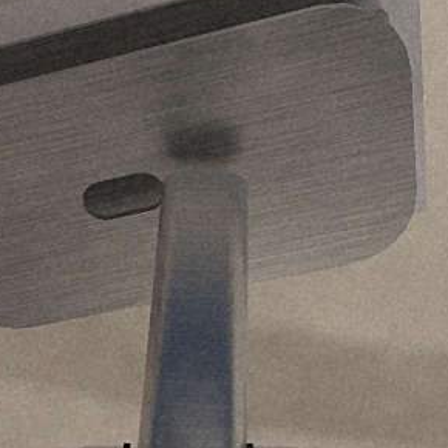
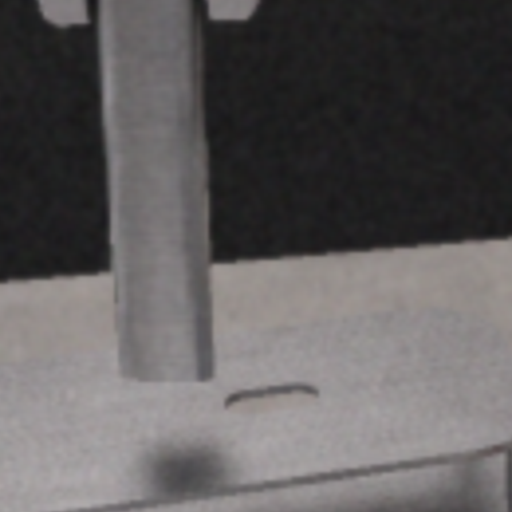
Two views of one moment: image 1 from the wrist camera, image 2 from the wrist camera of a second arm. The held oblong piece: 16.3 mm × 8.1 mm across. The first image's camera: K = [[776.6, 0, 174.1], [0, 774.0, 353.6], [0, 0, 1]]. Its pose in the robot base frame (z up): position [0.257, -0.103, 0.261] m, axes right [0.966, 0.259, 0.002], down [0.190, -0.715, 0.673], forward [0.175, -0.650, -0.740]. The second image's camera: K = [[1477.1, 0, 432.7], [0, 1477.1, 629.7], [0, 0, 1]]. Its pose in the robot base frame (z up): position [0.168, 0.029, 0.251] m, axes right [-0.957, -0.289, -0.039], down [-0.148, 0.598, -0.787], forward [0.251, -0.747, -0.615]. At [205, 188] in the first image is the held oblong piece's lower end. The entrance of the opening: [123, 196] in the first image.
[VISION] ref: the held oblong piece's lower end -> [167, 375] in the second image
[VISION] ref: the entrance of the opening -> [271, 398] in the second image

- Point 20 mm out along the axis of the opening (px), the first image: [118, 253]
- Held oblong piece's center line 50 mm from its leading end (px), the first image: [194, 413]
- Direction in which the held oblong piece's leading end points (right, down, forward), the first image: [0.06, -0.82, 0.58]
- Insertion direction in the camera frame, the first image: [0.00, -0.67, 0.74]
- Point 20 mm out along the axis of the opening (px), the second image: [259, 295]
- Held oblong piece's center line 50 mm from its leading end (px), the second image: [151, 66]
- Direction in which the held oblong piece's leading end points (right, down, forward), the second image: [-0.03, 0.90, 0.43]
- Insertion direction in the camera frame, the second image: [0.04, 0.79, 0.62]
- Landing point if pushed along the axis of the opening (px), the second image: [175, 420]
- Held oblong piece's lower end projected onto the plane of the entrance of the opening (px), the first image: [203, 165]
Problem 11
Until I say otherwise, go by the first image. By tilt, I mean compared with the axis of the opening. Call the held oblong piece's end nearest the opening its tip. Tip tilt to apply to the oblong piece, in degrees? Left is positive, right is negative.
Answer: +3°
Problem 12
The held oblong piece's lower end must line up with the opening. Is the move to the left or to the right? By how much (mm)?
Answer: Left, 16.0 mm
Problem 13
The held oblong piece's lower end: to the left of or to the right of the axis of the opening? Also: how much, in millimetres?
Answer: Right, 16.0 mm
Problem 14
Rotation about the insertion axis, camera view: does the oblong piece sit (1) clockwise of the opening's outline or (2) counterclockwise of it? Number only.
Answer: 1
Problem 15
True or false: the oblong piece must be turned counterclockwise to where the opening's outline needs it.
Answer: True
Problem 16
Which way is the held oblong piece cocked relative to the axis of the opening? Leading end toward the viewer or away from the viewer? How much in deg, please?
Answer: Toward, 13°
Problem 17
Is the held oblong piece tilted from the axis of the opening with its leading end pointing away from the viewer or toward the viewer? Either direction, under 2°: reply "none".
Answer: Toward
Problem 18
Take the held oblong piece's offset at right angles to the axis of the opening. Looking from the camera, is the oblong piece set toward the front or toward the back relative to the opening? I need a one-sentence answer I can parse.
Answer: It is set toward the front.
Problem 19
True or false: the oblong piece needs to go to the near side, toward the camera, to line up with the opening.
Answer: False
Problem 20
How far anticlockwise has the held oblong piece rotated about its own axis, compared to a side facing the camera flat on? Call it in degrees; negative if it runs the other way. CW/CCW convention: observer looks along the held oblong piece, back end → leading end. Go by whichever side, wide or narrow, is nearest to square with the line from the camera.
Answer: 1
